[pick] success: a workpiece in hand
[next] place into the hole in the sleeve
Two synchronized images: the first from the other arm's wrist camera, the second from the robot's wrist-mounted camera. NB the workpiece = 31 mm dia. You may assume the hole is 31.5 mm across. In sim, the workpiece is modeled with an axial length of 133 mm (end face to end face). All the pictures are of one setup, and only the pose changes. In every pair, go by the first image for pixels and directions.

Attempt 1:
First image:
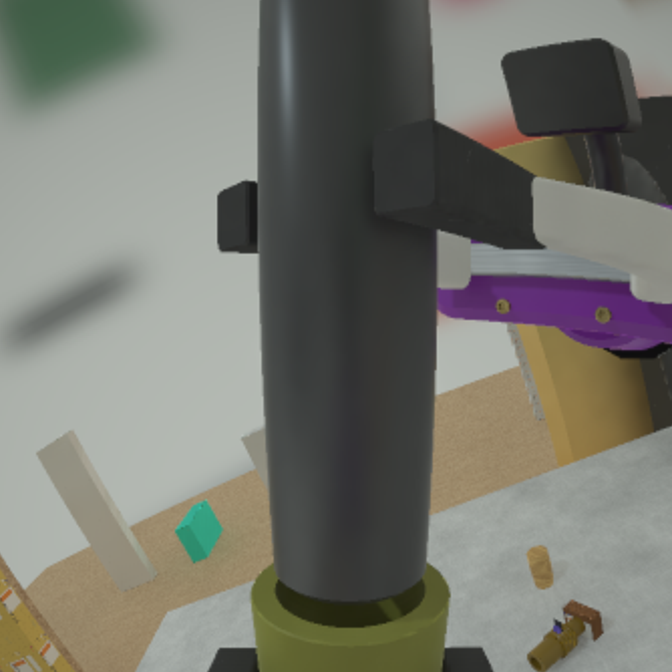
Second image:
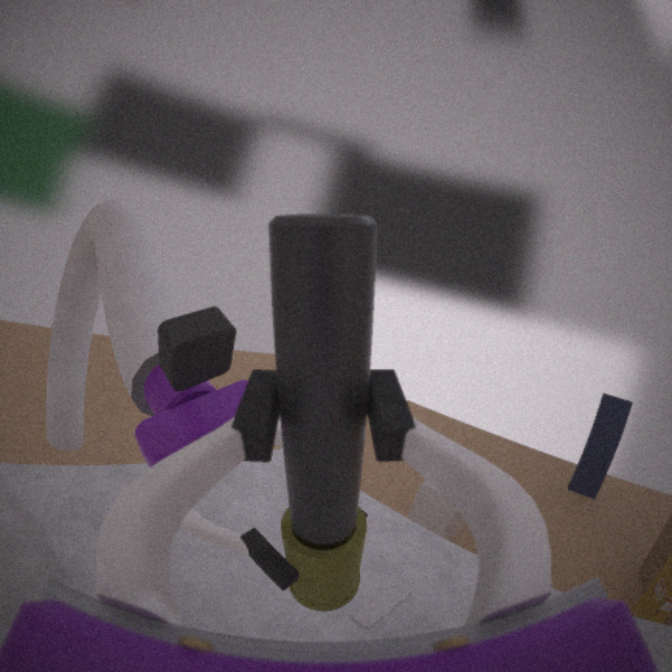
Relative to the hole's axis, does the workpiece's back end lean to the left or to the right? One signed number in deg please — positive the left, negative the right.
0.0

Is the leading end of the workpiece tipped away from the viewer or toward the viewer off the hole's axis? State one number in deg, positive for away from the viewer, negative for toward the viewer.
0.0

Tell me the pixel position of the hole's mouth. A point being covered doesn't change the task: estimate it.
(350, 585)

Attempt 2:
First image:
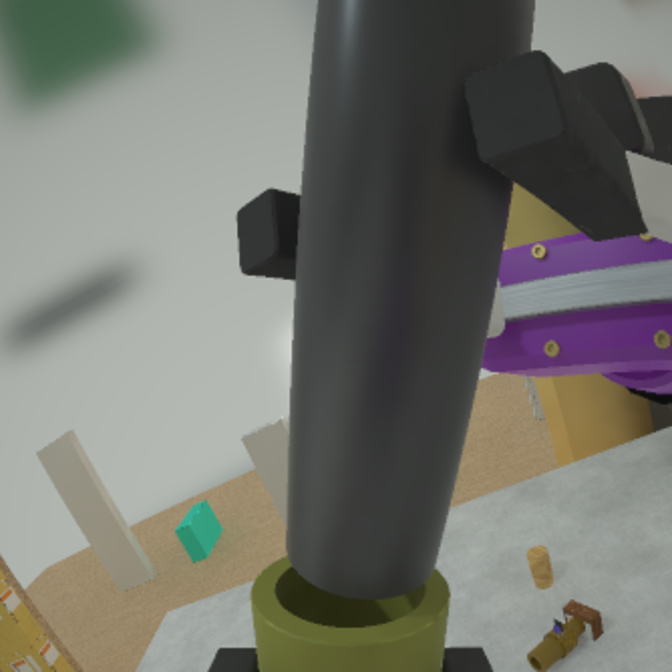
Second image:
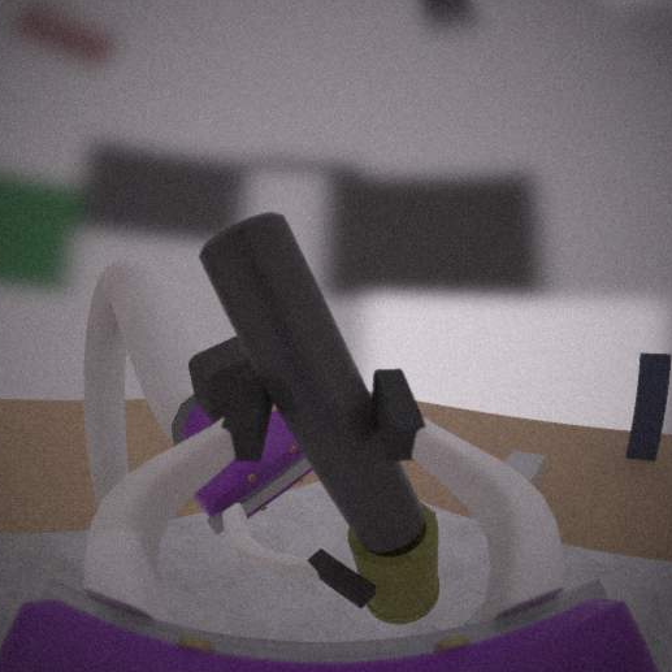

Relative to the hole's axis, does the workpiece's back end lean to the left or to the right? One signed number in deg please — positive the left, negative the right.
-5.5

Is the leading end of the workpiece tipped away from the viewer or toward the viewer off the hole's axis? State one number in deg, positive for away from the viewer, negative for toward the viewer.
13.1

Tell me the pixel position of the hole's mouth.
(350, 585)

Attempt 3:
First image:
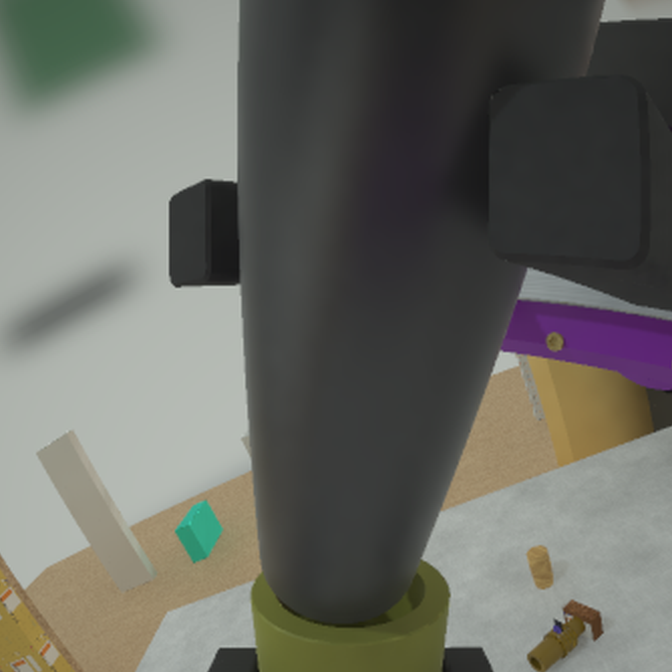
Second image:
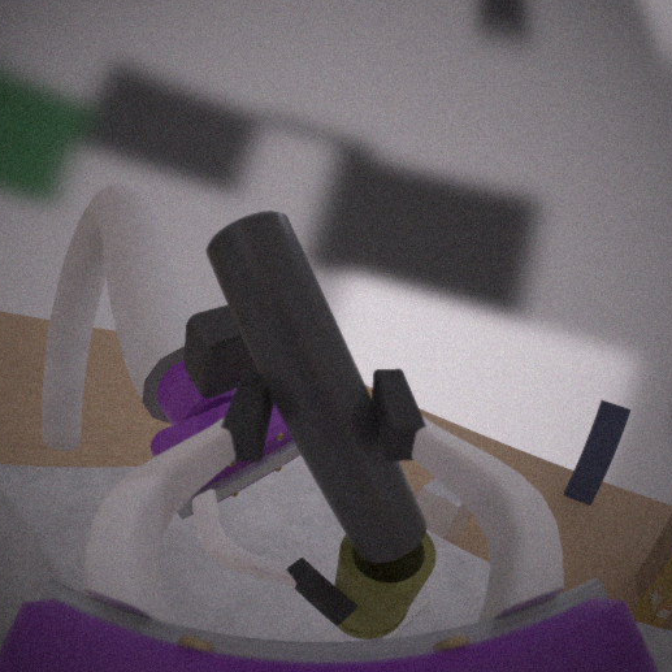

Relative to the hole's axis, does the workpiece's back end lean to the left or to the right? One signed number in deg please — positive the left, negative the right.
-5.2

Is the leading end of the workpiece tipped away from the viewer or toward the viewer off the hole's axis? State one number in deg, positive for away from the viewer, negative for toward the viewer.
31.7

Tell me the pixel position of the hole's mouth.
(350, 585)

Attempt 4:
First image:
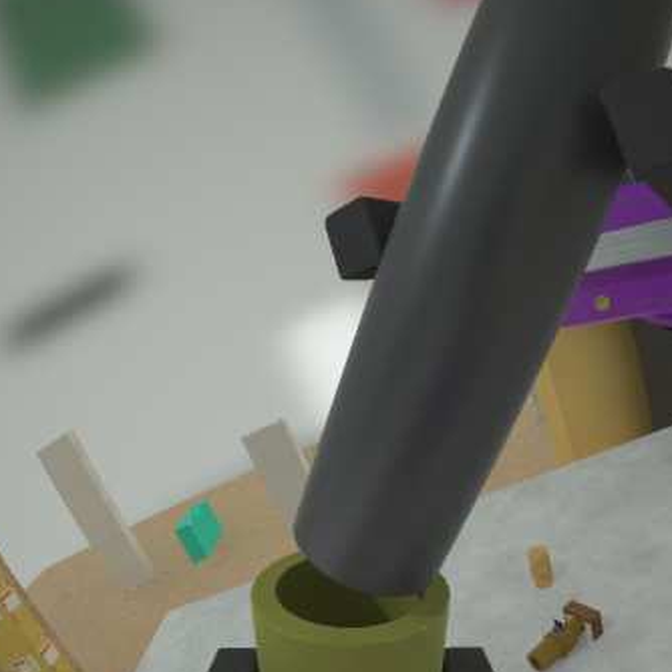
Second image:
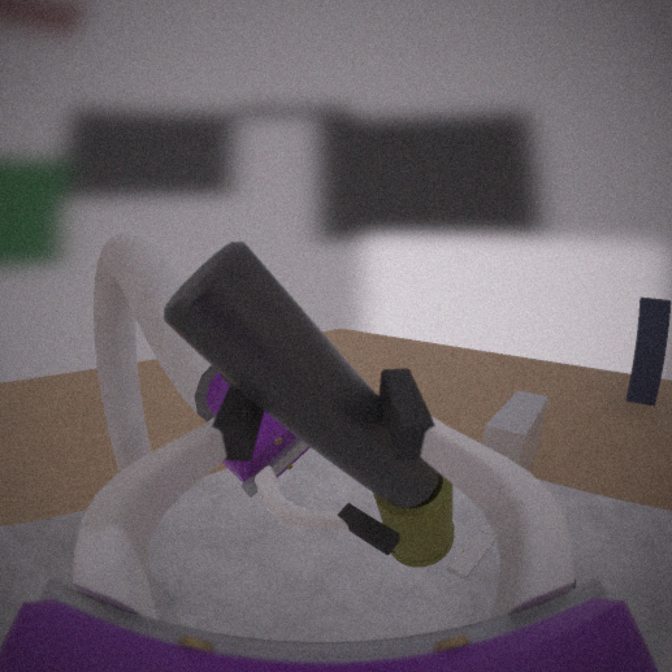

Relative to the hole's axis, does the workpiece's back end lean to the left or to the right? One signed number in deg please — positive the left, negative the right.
-18.5

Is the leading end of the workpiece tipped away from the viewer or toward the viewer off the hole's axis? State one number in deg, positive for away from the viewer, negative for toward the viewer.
10.0

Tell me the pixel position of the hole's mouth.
(350, 585)

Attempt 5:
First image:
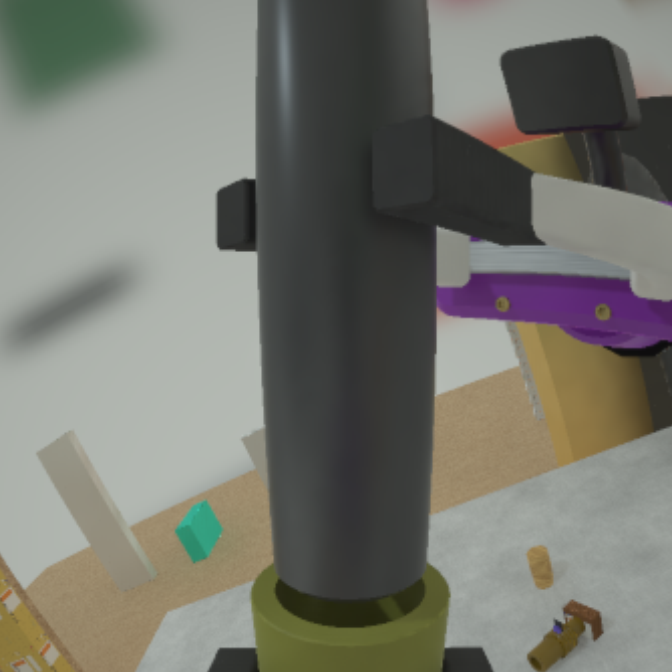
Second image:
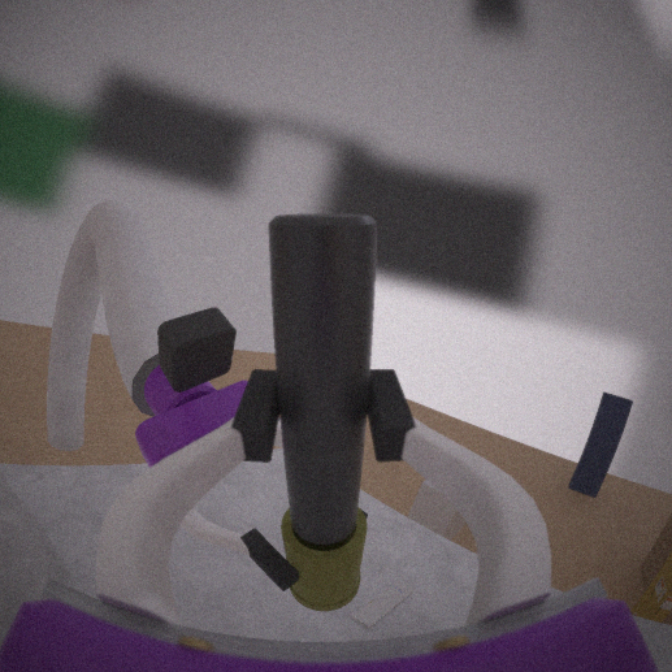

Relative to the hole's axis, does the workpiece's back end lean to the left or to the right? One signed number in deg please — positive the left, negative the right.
0.2

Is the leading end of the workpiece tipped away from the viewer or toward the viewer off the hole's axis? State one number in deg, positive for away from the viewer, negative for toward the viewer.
0.0

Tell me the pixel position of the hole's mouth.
(350, 585)
